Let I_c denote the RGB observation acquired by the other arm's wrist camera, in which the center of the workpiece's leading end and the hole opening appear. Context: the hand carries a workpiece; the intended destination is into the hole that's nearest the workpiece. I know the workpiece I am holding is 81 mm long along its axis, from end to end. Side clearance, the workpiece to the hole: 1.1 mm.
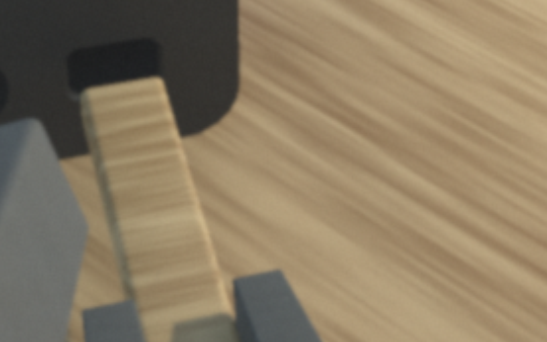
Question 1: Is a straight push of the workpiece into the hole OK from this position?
Yes. It's lined up and straight, so push it straight in.
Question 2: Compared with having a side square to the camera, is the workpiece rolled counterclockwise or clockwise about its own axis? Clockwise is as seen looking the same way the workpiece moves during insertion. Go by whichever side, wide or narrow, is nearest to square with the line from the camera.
clockwise
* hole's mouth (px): (114, 69)
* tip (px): (122, 101)
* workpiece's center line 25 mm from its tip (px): (146, 189)
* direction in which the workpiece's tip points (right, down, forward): [-0.31, -0.53, 0.79]
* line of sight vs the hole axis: 40°
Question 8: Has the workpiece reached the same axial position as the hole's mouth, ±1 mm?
no
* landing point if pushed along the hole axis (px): (113, 69)
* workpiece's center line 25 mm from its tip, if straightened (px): (146, 189)
